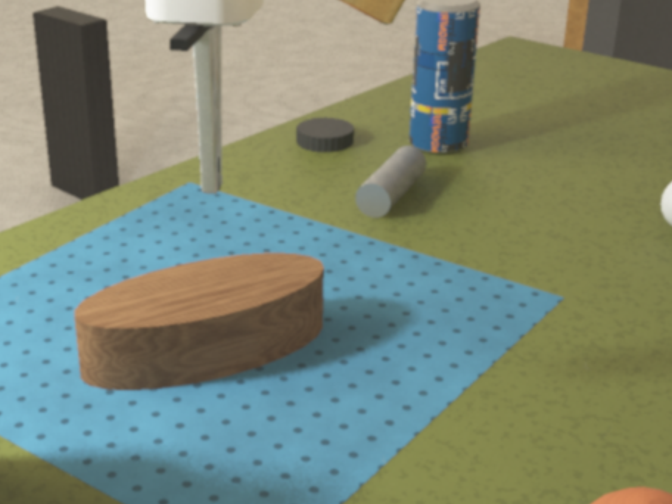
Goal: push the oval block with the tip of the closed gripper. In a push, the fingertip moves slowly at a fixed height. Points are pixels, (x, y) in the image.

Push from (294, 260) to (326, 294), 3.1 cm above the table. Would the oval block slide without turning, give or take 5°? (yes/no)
no
